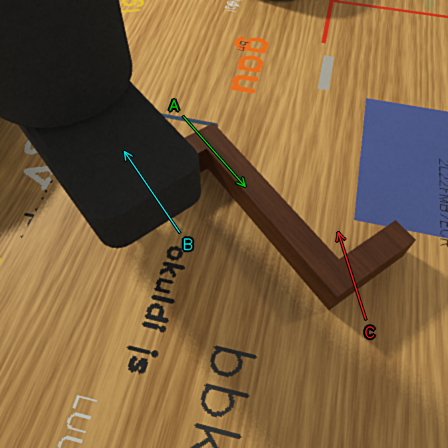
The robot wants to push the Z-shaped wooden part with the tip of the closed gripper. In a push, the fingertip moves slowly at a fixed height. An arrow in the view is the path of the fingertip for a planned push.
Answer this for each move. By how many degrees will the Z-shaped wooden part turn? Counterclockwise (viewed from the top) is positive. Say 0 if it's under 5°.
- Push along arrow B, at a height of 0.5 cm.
-17
